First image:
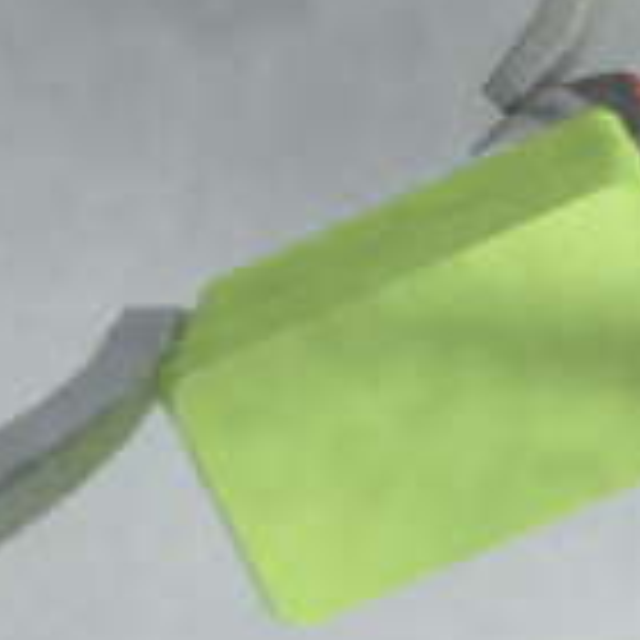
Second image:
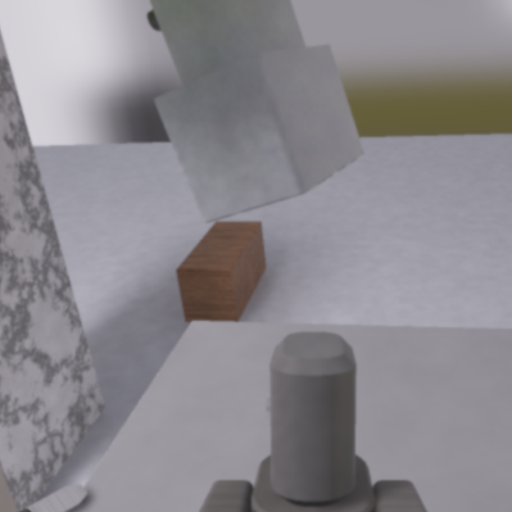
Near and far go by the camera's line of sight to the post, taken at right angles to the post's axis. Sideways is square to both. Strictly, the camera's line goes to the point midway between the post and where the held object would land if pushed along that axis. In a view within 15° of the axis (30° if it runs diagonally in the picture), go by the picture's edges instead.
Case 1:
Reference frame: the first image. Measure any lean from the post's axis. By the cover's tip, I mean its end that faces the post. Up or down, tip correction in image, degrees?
Down 15°
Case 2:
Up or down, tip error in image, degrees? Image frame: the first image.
Up 15°
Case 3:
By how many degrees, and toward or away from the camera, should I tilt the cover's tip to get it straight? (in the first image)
15 degrees, toward the camera.
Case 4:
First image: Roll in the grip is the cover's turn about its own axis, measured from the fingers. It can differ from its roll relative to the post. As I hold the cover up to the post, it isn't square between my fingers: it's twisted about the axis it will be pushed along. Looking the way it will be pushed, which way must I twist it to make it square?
Clockwise
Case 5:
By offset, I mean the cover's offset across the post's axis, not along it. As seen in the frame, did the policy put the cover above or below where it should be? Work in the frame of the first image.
Below
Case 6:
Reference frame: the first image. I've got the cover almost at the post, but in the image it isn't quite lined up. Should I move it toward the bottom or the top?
top
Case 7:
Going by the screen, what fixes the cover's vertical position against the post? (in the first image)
Bring it higher
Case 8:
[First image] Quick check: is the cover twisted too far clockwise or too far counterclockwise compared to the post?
clockwise
